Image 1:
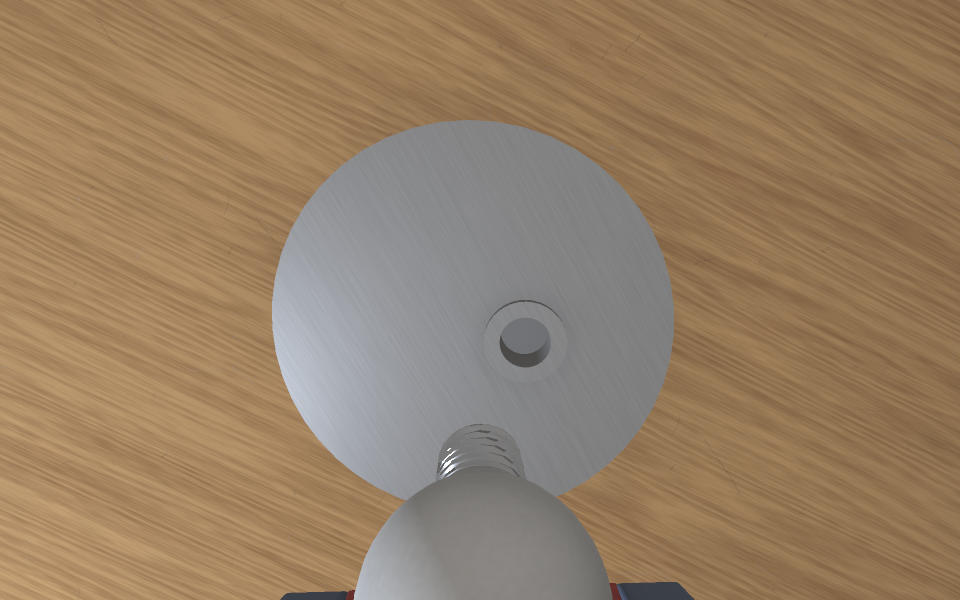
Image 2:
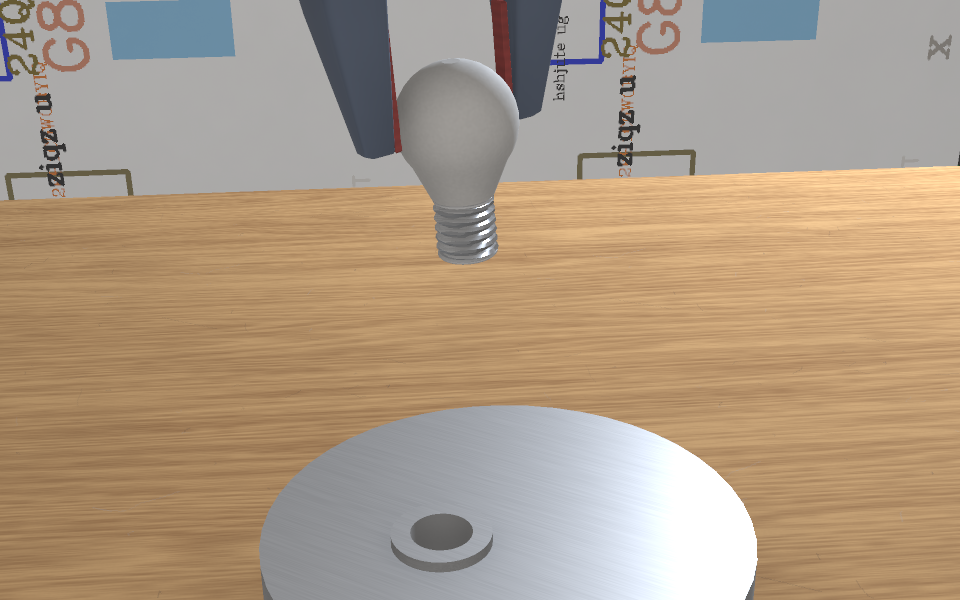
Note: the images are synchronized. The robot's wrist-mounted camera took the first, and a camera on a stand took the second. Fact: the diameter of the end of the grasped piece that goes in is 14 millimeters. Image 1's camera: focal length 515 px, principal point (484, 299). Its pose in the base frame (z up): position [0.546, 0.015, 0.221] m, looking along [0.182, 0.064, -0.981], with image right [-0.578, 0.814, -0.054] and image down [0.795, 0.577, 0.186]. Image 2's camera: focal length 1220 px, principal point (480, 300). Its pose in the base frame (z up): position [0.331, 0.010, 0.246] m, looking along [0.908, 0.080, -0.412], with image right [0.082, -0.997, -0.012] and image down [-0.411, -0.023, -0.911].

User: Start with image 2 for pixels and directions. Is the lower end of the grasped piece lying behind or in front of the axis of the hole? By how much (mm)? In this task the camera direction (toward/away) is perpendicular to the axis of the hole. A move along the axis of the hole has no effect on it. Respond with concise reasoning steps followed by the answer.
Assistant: Image 2: leading end at (468, 252), hole at (441, 531)
Image 1: leading end at (480, 461), hole at (525, 342)
Let g be the gap along the axis, d the offset away from image 2's camera, and s the offset to the right in image 2
s ≈ 7.7 mm
In image 2 it looks 61.0 mm out along the axis: 0.82 g + 0.57 d - 0.01 s = 61.0
In image 1 it looks 18.6 mm out along the axis: 0.27 g + 0.79 d - 0.55 s = 18.6
Solving: g = 71.3 mm, d = 4.5 mm
Answer: 4.5 mm behind
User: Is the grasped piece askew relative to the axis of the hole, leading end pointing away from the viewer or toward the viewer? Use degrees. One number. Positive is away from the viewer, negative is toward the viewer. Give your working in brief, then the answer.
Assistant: Leading end at (468, 252)
30 mm back along its center line: (456, 124)
If it were straight, that would be at (465, 122)
The difference has a component of 1.1 px toward the viewer
At about 1.31 px/mm, that's 1.1 / 1.31 = 0.8 mm
Its back end leans asin(0.8 / 30) = 2° that way, so its leading end points away from the viewer
Answer: 2
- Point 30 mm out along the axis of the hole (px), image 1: (528, 376)
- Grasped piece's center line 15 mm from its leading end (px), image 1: (481, 516)
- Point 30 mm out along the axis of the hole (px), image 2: (438, 424)
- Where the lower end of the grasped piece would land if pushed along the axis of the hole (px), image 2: (472, 519)
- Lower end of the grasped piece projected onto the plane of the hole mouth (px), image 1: (495, 343)
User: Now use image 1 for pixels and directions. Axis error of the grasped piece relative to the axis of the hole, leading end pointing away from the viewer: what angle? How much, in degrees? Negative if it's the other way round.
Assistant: 0
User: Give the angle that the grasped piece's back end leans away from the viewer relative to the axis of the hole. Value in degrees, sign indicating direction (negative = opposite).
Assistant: 0
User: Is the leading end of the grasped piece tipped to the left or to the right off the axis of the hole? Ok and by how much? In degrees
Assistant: 4° left
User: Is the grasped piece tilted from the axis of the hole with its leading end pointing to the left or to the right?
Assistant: Left
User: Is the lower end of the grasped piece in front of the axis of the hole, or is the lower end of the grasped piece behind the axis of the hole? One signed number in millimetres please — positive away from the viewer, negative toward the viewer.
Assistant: 0.5
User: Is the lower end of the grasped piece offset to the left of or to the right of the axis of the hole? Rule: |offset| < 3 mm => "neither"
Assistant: Left
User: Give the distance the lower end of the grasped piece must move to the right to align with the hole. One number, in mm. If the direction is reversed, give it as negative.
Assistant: 9.0
